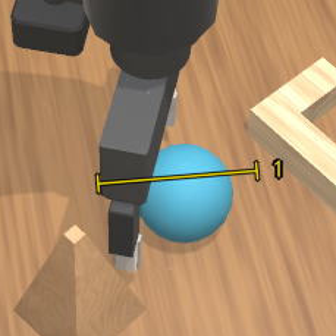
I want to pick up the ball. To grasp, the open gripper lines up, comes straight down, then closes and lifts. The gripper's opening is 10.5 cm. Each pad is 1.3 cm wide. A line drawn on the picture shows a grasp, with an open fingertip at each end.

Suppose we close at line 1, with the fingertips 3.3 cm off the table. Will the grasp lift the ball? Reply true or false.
true
